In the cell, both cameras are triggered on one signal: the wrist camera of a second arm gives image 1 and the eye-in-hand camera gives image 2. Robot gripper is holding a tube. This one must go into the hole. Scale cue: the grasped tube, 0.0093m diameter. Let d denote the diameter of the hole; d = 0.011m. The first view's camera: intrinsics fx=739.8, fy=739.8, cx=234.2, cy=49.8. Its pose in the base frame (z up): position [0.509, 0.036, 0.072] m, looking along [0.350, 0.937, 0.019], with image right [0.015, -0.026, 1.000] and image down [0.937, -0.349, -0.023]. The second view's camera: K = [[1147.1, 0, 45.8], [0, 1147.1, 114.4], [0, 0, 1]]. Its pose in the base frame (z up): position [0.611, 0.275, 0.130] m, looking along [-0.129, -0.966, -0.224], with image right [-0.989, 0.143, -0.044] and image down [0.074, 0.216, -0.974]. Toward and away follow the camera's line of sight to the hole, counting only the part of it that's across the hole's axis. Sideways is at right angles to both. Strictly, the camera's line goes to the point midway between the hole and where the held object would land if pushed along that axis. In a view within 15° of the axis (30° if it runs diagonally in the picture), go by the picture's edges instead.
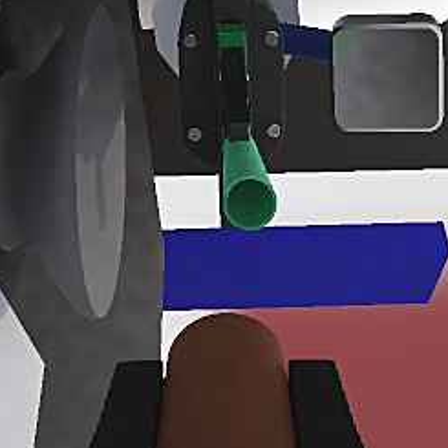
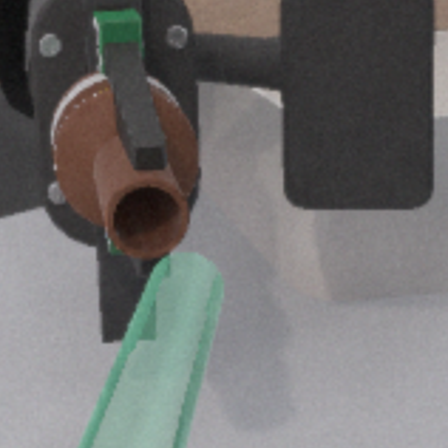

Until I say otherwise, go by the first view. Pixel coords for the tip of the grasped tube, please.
(250, 203)
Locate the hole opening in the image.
(226, 363)
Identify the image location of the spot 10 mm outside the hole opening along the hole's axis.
(225, 313)
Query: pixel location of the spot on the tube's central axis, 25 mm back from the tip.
(245, 181)
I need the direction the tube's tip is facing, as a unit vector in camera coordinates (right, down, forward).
[0.01, -0.03, -1.00]
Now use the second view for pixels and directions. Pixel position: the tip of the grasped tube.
(186, 287)
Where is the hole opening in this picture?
(147, 219)
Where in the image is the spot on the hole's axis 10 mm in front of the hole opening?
(154, 239)
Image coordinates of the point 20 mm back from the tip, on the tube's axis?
(164, 355)
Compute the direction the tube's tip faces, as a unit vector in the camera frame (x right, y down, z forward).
[0.24, -0.22, 0.95]
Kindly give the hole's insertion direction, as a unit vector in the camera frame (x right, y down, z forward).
[-0.02, -0.21, 0.98]
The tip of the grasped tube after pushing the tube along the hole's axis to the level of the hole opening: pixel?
(150, 194)
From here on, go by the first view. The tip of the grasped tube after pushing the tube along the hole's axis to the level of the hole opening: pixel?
(262, 357)
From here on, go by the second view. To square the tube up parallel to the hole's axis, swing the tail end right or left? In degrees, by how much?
14 deg right
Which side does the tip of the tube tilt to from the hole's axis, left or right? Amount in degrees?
14 deg right
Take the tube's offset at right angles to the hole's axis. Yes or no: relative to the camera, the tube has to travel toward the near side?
No
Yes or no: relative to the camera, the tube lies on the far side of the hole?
No
